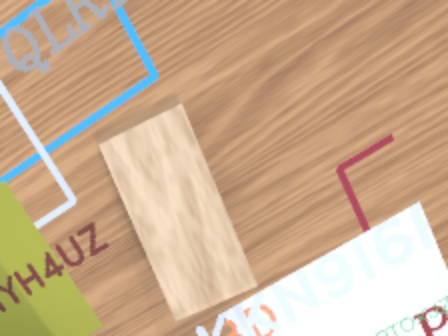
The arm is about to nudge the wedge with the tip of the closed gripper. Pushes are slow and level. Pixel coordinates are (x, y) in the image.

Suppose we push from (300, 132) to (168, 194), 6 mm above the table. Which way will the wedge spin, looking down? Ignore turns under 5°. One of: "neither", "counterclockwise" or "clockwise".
counterclockwise
